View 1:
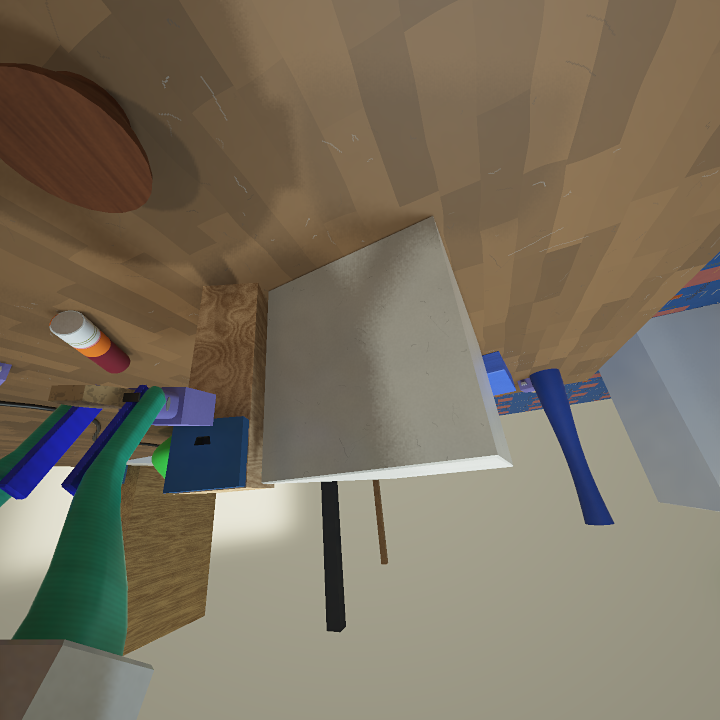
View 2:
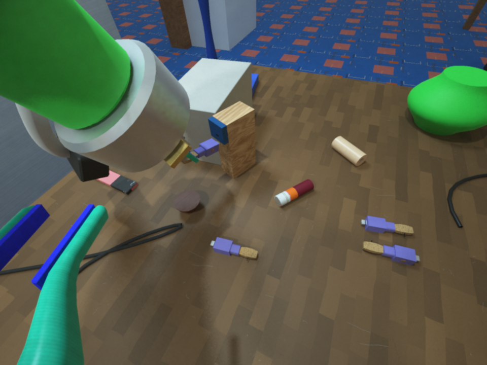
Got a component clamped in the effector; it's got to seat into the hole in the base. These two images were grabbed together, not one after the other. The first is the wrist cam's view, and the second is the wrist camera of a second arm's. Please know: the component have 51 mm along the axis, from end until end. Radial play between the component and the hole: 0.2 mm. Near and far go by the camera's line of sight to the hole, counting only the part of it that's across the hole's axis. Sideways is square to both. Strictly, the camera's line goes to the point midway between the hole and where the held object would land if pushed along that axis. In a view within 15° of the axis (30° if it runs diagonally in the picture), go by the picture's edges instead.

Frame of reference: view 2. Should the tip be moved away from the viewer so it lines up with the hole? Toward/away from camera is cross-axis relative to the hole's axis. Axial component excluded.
no
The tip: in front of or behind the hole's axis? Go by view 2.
behind
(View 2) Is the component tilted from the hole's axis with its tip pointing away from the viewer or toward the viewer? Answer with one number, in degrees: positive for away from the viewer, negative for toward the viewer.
+9
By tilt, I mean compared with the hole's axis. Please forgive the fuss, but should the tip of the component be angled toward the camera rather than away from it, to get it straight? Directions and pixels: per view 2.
Yes
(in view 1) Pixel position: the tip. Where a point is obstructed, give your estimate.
(204, 411)
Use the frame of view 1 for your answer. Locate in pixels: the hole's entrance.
(202, 440)
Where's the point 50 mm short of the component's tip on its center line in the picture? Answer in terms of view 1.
(70, 393)
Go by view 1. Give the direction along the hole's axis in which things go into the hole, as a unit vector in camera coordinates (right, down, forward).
[0.00, 0.41, 0.91]
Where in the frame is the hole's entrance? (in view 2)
(217, 135)
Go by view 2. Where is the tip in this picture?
(218, 143)
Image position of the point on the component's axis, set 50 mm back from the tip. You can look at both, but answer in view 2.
(182, 160)
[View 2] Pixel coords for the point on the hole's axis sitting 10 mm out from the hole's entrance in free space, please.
(210, 139)
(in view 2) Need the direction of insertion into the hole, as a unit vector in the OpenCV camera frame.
[0.74, -0.54, 0.40]
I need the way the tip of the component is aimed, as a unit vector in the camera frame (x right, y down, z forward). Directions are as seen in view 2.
[0.69, -0.47, 0.55]
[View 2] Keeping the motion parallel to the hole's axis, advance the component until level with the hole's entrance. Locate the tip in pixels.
(218, 142)
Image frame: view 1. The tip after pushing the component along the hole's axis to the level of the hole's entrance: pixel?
(205, 411)
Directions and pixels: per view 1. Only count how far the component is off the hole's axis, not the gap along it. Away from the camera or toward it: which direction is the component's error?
Away from the camera.
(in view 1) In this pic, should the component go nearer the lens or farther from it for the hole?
Nearer
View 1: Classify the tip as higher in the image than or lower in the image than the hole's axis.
higher
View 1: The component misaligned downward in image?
No
